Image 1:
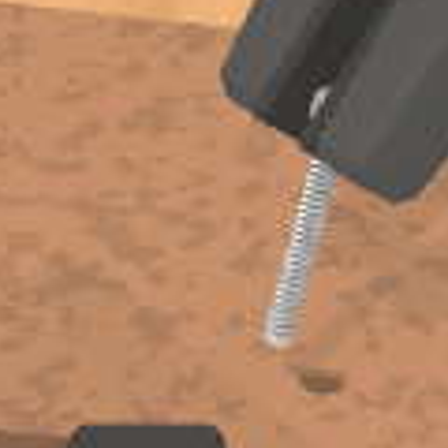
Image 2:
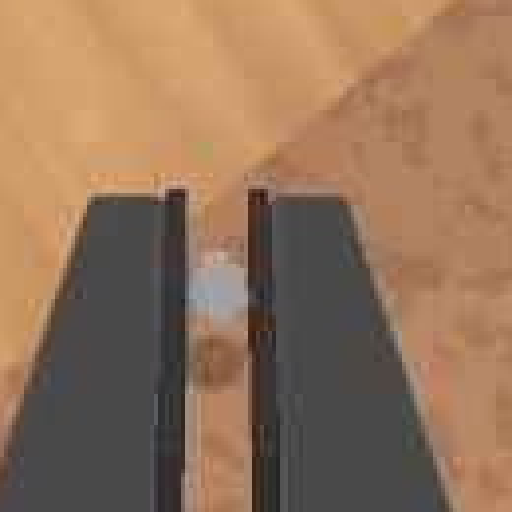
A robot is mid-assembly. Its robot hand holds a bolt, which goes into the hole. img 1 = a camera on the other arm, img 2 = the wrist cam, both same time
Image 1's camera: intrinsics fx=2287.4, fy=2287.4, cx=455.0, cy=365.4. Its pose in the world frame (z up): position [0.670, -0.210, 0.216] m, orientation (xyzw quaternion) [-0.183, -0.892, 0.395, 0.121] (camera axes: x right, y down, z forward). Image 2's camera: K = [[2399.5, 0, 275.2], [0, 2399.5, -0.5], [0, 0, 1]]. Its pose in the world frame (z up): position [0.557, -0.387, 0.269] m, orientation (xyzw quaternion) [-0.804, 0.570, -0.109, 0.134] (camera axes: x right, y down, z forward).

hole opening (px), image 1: [322, 376]
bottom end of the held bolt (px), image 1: [276, 339]
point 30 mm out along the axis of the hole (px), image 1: [333, 143]
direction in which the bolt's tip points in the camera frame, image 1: [-0.27, 0.85, 0.46]
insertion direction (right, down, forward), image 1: [-0.07, 0.75, 0.66]
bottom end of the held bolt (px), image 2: [214, 267]
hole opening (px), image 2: [213, 363]
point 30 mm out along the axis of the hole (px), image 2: [213, 286]
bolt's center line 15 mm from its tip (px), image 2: [216, 280]
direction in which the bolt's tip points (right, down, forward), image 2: [-0.03, 0.04, 1.00]
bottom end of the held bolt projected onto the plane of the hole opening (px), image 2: [214, 290]
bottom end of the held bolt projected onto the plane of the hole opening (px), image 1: [274, 404]
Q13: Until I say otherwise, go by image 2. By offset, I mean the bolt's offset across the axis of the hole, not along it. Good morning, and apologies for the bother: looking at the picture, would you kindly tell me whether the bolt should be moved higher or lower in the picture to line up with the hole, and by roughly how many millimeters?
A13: Lower, by 6.6 mm
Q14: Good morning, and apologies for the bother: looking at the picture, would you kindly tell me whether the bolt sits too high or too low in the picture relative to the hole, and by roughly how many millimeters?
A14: Too high, by 6.6 mm
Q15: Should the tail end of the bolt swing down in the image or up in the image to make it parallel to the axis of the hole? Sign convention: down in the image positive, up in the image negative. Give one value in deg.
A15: -17
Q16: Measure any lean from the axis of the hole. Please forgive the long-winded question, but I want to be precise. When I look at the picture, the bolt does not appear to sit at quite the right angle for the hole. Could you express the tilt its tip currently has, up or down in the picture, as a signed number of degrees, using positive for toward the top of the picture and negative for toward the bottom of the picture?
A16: +17°
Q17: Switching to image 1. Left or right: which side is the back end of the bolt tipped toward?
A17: Right
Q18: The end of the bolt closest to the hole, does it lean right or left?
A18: It leans left.
